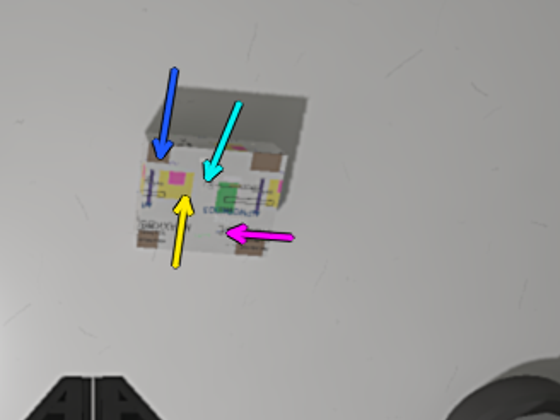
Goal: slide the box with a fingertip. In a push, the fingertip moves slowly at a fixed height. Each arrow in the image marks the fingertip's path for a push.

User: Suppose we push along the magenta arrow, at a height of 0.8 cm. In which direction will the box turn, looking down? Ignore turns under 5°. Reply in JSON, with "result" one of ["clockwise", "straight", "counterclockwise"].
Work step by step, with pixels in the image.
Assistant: The push goes from (290, 237) to (230, 233).
In the image, it goes mostly left.
The center of mass is at (205, 194).
The push's line passes below the center of mass.
Pushing left, below the center of mass, turns it clockwise.
Answer: {"result": "clockwise"}
